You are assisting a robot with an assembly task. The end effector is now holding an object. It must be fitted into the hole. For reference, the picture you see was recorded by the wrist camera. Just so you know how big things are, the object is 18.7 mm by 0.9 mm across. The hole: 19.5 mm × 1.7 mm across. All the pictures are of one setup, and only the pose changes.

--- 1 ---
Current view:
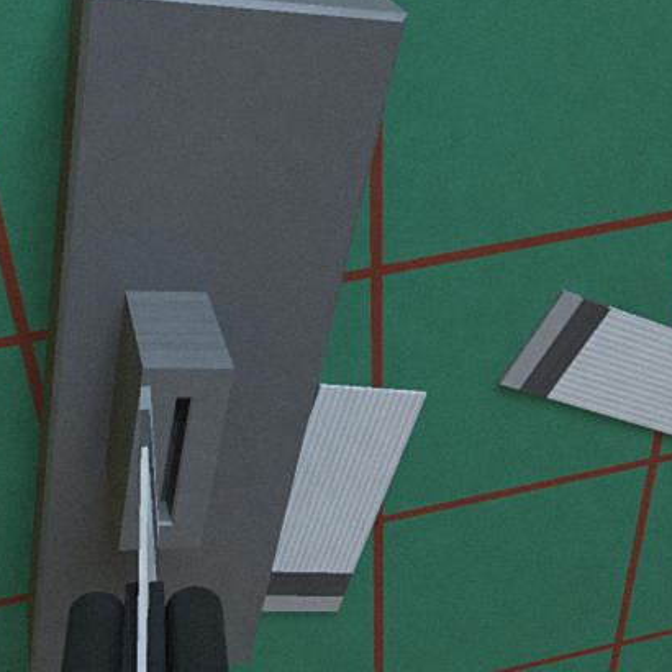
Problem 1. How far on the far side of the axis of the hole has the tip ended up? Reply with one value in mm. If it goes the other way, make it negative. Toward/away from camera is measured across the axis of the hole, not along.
-11.7
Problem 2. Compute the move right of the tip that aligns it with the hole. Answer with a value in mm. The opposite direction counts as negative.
2.5
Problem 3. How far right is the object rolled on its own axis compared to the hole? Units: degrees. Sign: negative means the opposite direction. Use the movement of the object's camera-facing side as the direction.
-9
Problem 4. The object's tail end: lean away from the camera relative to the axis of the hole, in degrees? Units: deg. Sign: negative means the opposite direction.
-6
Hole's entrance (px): (173, 464)
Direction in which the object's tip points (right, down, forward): [-0.04, -0.45, 0.89]
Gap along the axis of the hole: 11.6 mm

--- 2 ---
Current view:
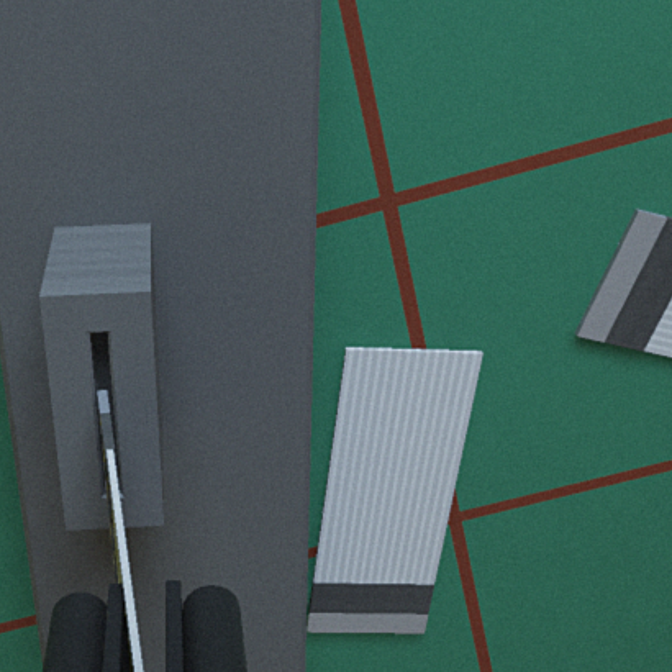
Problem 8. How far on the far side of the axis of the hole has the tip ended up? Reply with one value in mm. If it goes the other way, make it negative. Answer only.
5.8
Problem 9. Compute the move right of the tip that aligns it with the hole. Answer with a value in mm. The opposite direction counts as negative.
-0.6
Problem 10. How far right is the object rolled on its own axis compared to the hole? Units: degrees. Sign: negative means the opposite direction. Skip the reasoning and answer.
0
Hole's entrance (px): (105, 418)
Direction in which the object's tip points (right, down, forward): [-0.16, -0.44, 0.88]
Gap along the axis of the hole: 0.2 mm

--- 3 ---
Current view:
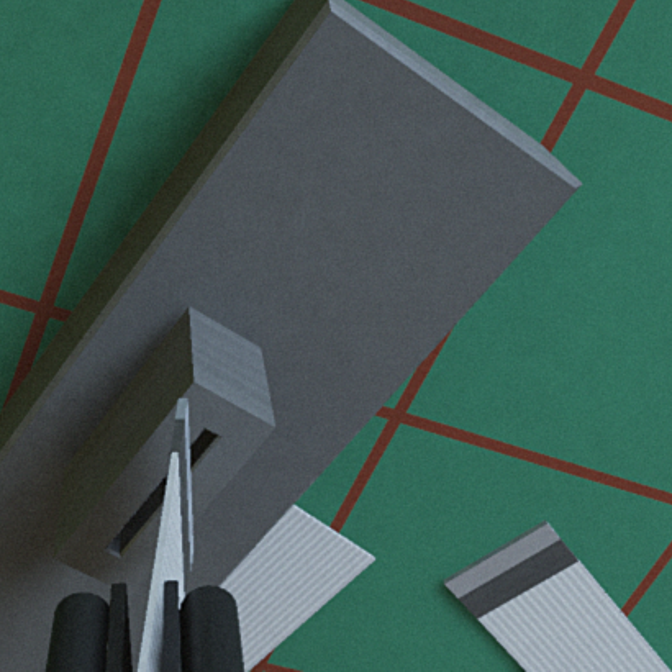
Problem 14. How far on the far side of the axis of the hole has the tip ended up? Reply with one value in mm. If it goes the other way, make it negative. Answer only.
-5.2
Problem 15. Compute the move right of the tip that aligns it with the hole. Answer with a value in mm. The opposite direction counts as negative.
-2.8
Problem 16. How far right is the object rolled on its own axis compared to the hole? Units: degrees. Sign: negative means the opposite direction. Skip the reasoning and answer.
-36
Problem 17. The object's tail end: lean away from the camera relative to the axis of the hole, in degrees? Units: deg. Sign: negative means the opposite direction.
-4
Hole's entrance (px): (160, 495)
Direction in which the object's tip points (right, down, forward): [0.06, -0.39, 0.92]
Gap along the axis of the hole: 3.6 mm

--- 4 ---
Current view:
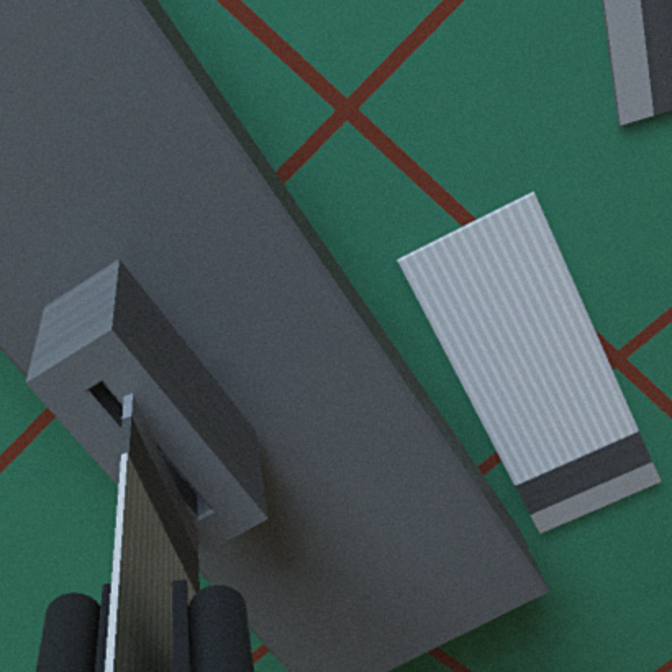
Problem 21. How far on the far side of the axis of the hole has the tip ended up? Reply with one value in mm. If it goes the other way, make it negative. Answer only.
1.5
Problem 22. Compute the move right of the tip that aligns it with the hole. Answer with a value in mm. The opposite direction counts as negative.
-1.1
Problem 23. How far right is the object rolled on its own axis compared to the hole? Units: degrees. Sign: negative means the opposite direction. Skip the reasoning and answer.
14
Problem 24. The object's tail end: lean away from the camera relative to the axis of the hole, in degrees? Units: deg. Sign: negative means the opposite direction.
0
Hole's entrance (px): (151, 453)
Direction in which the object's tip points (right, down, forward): [-0.03, -0.43, 0.90]
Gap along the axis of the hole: 0.1 mm

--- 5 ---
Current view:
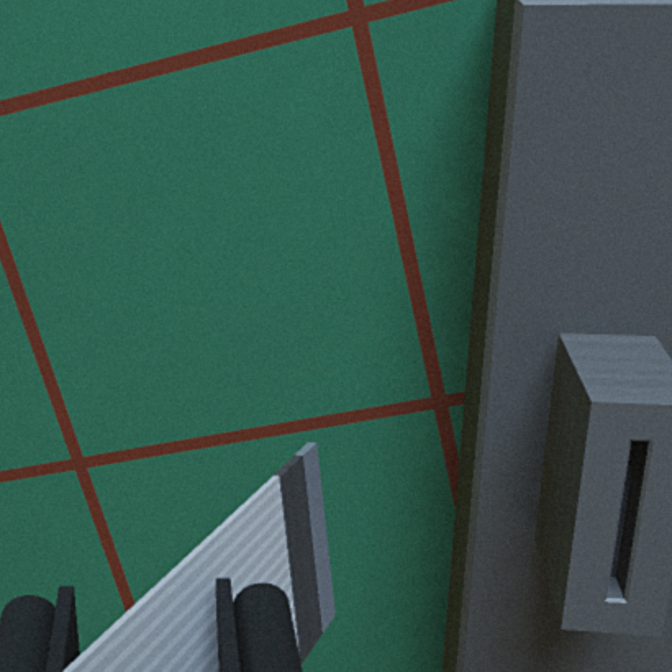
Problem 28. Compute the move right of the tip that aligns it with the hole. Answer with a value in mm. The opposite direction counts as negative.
30.5
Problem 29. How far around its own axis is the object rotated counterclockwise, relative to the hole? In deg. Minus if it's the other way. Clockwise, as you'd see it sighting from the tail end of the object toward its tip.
9
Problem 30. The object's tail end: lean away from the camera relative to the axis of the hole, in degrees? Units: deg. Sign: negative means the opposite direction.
-15
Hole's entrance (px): (628, 524)
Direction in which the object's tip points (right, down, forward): [0.43, -0.17, 0.88]
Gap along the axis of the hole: 5.0 mm
